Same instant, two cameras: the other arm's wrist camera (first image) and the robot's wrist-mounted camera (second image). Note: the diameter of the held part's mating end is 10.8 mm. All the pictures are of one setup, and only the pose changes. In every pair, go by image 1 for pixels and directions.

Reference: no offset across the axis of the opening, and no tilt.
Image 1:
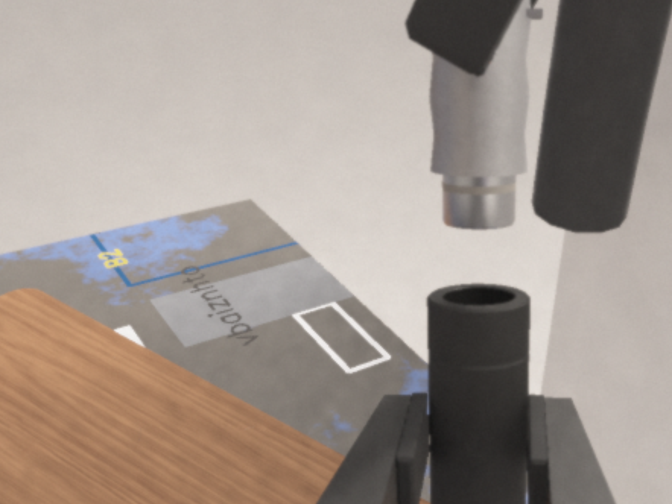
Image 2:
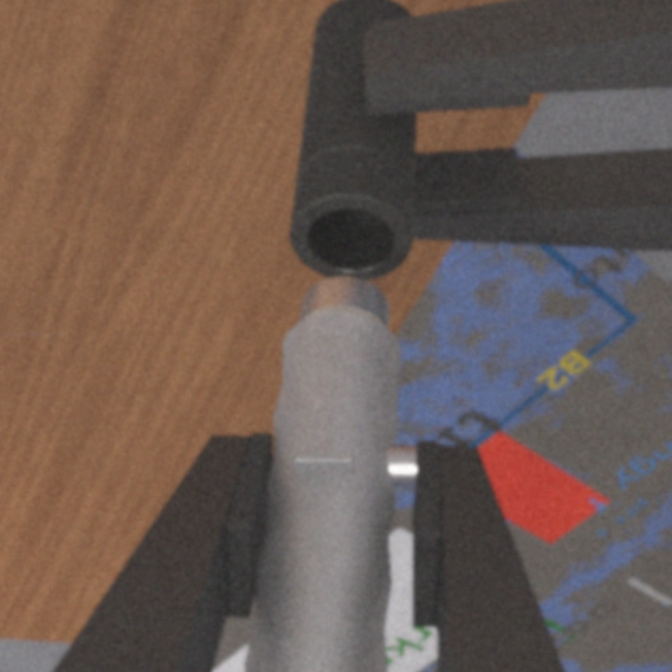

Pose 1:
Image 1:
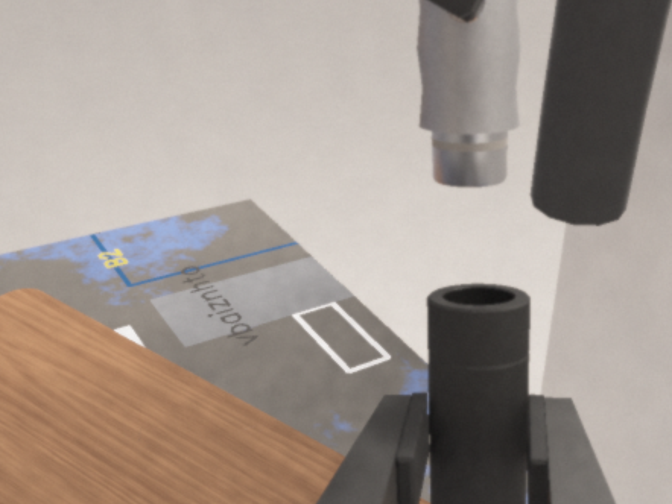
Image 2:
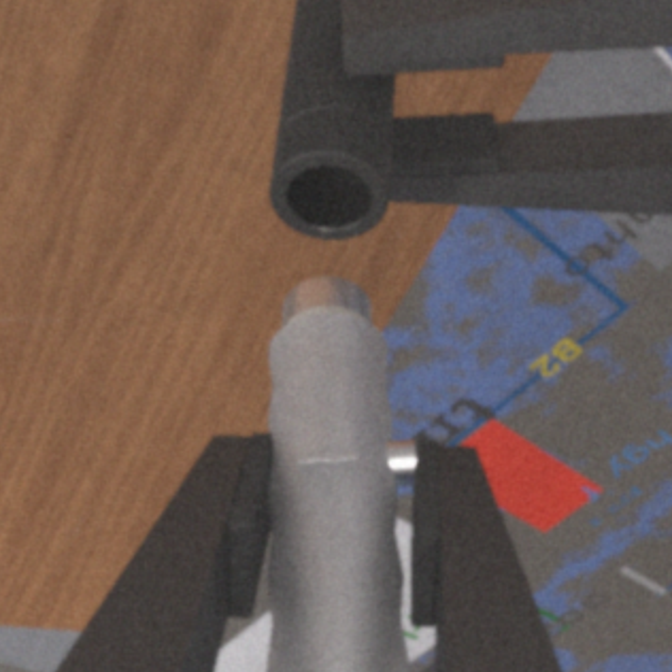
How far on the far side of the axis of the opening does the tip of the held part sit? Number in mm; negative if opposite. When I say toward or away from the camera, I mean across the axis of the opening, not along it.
-0.8

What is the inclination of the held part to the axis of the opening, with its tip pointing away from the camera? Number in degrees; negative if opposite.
5
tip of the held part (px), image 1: x=469, y=179
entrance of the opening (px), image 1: x=478, y=295
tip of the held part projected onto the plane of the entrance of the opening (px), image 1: x=469, y=296

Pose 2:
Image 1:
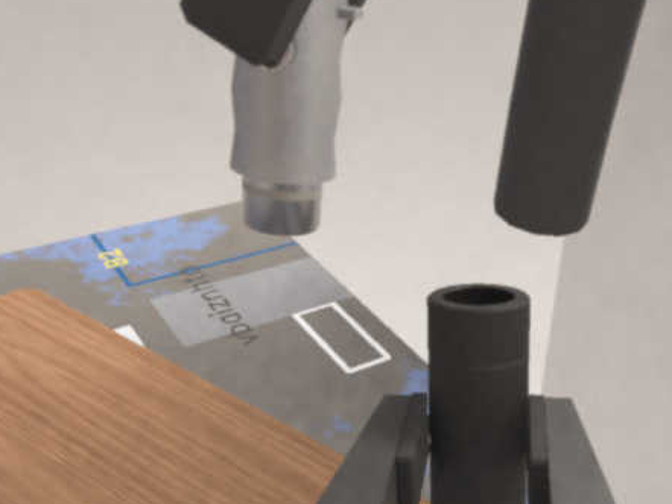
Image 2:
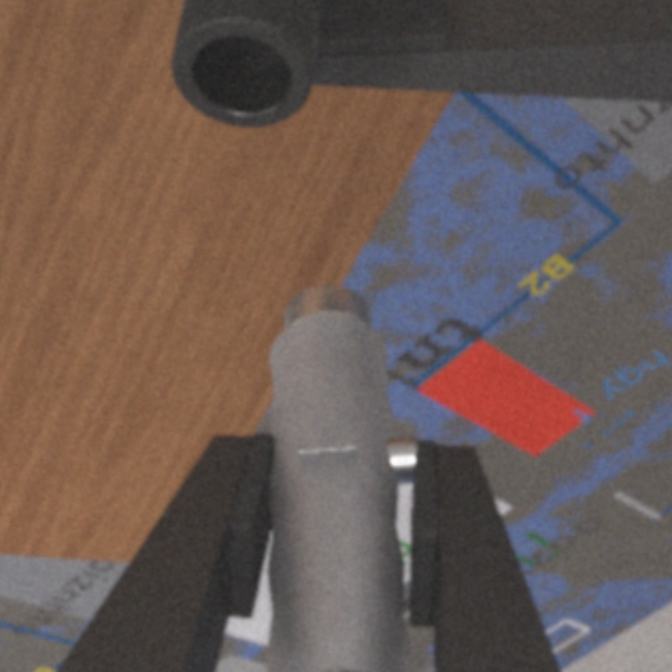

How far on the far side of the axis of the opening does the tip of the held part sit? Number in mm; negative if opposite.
-4.1

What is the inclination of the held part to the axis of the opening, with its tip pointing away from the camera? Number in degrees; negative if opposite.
7
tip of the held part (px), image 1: x=281, y=224
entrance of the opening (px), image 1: x=478, y=295
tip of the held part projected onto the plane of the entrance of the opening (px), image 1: x=287, y=307
